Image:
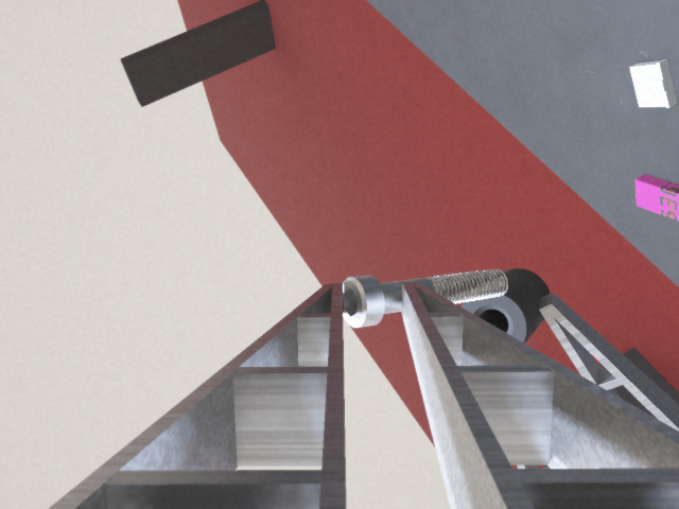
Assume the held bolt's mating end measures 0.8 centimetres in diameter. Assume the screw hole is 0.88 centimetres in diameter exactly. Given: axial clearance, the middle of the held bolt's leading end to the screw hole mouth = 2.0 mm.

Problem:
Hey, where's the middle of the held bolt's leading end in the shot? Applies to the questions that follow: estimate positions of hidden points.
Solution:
(498, 282)
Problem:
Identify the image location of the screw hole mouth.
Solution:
(491, 325)
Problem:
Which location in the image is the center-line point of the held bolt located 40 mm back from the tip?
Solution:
(379, 298)
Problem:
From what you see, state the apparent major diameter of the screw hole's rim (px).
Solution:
32 px
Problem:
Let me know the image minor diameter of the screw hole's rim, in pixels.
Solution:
28 px
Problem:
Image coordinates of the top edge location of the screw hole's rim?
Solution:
(492, 310)
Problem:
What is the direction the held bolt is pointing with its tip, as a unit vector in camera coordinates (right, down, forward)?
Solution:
[0.87, -0.07, 0.49]
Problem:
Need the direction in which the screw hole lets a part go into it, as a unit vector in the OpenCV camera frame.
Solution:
[0.50, -0.17, 0.85]
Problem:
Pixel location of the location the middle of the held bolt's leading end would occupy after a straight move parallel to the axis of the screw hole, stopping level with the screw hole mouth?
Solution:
(500, 281)
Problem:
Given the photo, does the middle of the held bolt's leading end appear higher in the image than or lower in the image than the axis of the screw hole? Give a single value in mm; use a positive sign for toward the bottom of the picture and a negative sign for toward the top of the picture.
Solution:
-13.4
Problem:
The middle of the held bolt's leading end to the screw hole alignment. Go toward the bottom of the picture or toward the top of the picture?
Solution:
Down
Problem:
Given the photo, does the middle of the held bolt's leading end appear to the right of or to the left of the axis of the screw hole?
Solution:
Right
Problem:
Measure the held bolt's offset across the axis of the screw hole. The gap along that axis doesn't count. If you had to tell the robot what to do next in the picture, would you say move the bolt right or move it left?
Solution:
I'd say move it left.
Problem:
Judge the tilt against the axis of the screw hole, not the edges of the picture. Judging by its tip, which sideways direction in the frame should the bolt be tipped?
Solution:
Left
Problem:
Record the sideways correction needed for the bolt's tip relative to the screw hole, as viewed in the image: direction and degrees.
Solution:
Left, 31°
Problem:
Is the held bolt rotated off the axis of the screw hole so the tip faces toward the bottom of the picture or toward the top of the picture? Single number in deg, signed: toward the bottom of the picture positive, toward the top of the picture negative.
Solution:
1
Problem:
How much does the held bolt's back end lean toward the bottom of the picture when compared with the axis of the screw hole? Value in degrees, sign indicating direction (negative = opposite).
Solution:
-1
